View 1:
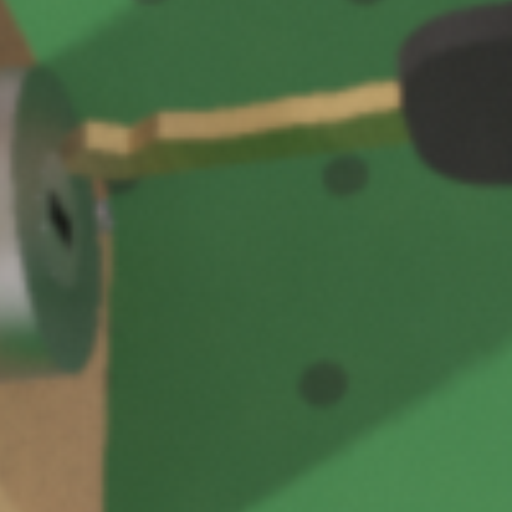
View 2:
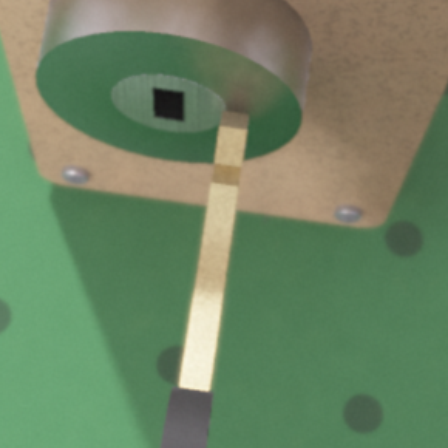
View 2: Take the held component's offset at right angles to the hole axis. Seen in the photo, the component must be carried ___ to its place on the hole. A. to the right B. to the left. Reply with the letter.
B

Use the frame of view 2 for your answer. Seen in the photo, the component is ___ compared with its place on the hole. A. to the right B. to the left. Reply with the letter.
A

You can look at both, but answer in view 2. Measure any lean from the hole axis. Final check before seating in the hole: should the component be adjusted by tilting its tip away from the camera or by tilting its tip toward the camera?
It should be adjusted by tilting its tip 2.9° toward the camera.

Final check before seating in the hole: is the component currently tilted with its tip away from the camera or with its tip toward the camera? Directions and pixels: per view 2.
It is tilted with its tip 2.9° away from the camera.
